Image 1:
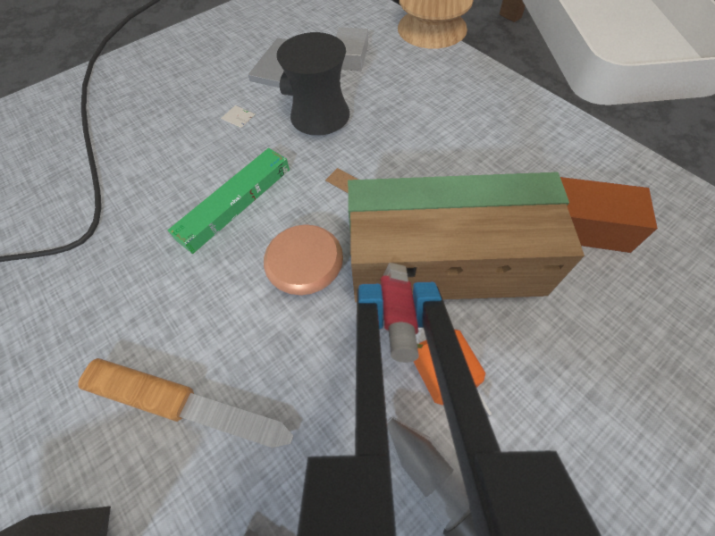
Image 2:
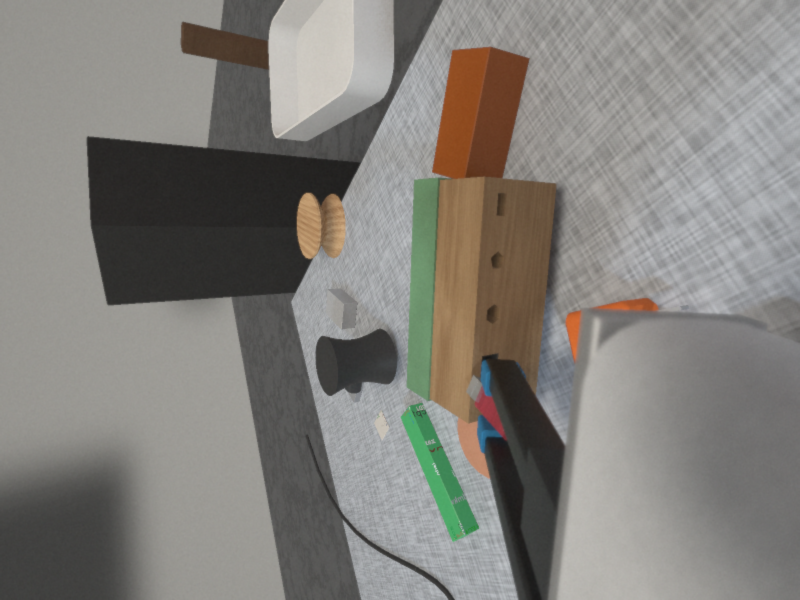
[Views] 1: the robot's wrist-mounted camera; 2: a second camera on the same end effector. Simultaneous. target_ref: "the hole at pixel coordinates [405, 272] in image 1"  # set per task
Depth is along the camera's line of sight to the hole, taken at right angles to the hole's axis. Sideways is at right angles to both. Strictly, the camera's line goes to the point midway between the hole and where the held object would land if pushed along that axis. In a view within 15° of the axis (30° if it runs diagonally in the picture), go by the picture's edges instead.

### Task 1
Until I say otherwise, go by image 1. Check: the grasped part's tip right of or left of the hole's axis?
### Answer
left
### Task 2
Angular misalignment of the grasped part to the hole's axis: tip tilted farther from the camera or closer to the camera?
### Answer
farther
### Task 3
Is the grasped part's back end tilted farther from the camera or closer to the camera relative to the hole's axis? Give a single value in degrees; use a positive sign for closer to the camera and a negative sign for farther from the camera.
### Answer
18.7
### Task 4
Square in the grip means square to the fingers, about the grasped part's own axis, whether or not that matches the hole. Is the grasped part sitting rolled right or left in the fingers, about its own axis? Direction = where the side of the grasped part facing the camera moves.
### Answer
right
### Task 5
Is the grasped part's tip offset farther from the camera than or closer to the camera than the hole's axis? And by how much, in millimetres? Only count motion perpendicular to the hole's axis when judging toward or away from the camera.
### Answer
closer, 11.7 mm
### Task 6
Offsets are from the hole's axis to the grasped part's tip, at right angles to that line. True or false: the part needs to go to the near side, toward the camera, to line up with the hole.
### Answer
False
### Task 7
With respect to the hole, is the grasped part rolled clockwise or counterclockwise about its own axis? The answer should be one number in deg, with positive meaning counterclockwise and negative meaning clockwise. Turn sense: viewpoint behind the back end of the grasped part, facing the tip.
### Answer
-20.6
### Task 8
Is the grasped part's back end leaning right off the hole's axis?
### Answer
yes
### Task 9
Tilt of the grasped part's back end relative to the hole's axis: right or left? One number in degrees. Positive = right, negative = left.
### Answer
2.1
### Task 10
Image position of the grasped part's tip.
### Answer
x=394, y=270
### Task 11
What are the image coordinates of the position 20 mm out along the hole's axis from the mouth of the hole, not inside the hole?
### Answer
x=409, y=308
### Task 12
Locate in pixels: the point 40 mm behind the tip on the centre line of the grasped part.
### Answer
x=402, y=335
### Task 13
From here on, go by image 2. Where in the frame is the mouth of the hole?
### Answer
x=489, y=365
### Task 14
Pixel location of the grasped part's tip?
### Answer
x=477, y=385
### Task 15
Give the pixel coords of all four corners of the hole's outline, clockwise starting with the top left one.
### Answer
x=482, y=356, x=497, y=354, x=496, y=372, x=481, y=376
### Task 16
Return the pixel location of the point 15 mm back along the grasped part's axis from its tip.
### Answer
x=490, y=399
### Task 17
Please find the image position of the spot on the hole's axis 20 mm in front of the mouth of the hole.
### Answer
x=521, y=379
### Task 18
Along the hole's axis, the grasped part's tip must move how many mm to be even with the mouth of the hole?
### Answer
4.5 mm
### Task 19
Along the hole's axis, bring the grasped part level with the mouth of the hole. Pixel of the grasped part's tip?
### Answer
x=470, y=382
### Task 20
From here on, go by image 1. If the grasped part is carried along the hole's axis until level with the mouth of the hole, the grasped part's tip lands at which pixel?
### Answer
x=393, y=262
